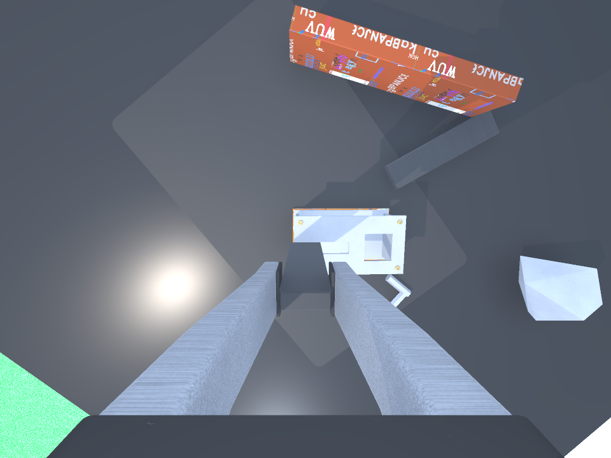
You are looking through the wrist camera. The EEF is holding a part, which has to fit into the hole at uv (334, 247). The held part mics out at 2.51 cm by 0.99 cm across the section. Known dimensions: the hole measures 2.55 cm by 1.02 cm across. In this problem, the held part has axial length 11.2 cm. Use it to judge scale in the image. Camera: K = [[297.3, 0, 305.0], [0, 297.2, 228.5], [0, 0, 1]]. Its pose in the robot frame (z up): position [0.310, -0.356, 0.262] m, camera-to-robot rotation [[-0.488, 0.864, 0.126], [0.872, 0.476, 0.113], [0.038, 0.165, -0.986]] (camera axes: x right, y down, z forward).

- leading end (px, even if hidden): x=305, y=247
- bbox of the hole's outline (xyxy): [319, 241, 348, 253]
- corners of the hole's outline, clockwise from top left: x=319, y=242, x=348, y=241, x=348, y=253, x=319, y=253
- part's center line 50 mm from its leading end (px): x=305, y=264
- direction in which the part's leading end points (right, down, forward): [0.00, -0.16, 0.99]
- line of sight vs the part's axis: 13.0 degrees

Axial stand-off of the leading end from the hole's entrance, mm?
Can't tell exactly from this far: probably 0 to 22 mm. A closer look would settle it.
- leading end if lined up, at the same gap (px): x=334, y=248
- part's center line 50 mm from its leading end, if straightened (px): x=308, y=264
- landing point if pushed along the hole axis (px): x=305, y=247

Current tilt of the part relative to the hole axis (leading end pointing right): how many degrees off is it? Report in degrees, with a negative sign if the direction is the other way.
+2.2

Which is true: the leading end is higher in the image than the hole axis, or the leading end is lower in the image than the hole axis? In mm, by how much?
higher, 1 mm

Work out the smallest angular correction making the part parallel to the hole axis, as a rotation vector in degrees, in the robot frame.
[-2, -1, 0]

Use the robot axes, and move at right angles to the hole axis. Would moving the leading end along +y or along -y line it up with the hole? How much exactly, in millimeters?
+y, 22 mm

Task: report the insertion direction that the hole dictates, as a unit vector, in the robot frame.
[0.00, 0.00, -1.00]

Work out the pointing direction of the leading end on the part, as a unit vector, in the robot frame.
[-0.02, 0.03, -1.00]

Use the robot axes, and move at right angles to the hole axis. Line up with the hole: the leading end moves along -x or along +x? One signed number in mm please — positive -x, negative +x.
+11

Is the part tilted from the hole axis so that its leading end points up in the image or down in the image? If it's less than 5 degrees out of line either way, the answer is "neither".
neither
